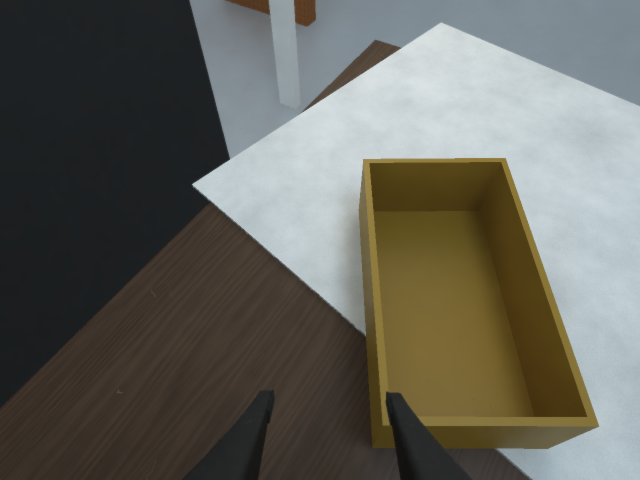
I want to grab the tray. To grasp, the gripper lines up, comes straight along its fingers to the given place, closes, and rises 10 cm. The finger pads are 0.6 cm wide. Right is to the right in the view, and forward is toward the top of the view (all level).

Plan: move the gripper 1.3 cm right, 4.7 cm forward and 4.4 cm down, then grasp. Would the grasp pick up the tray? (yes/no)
yes

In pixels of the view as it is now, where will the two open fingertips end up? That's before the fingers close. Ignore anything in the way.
[310, 332] and [393, 333]

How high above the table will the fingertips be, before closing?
3.7 cm

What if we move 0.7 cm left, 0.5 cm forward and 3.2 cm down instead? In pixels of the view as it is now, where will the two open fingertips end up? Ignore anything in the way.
[267, 402] and [363, 404]

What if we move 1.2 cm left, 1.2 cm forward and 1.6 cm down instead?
[254, 379] and [354, 380]
